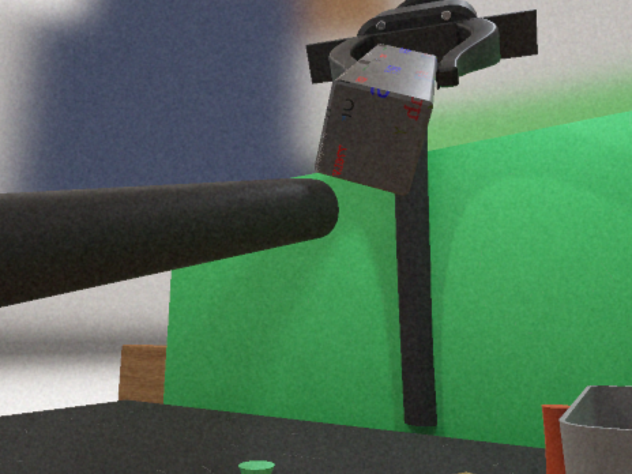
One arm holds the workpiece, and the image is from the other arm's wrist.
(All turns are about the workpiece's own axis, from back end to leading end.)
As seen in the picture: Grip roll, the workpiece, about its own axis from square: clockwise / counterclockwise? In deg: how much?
21° clockwise
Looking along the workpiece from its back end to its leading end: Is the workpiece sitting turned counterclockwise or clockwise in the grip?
counterclockwise
